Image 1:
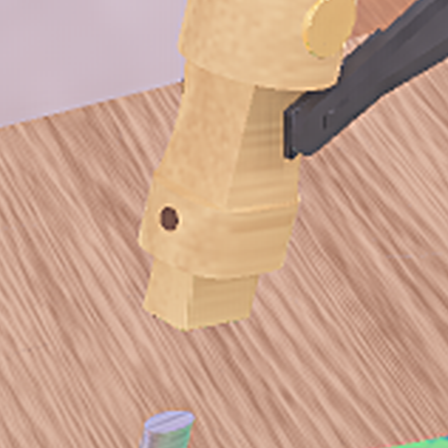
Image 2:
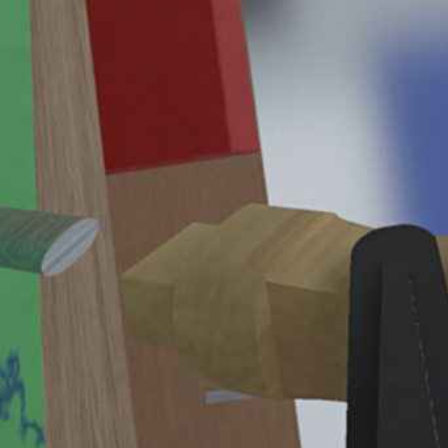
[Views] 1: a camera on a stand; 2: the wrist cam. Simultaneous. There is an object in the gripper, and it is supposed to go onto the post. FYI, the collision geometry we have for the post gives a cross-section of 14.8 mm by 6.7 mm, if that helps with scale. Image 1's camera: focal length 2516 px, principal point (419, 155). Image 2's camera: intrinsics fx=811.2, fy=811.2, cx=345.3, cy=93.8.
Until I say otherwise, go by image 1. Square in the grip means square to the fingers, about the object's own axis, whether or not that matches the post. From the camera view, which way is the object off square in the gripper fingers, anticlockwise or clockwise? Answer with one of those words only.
clockwise
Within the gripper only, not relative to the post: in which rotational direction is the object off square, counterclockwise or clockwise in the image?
Clockwise
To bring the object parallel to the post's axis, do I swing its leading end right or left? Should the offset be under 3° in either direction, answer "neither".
neither
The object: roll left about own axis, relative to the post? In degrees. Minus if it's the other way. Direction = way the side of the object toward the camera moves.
9.8
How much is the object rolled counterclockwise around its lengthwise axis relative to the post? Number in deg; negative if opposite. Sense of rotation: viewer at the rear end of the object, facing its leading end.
-9.8
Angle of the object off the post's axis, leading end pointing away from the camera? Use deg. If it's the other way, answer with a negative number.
0.0
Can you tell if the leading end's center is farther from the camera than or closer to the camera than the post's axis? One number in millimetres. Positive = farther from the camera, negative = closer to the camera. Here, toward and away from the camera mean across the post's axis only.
3.1
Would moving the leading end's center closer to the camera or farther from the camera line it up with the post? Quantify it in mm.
closer, 3.1 mm
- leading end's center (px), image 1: (196, 313)
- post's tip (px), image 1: (169, 421)
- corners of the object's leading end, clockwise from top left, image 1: (140, 307), (209, 295), (250, 319), (181, 332)
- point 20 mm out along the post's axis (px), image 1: (191, 331)
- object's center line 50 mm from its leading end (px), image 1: (253, 80)
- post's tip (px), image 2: (71, 246)
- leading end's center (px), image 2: (164, 278)
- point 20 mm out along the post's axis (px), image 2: (158, 259)
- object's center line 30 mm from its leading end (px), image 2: (323, 305)
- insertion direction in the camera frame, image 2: [-0.89, -0.03, 0.45]
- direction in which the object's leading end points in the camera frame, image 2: [-0.89, -0.03, 0.45]
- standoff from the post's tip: 22.7 mm
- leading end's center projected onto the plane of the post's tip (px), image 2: (63, 261)
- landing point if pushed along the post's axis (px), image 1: (171, 415)
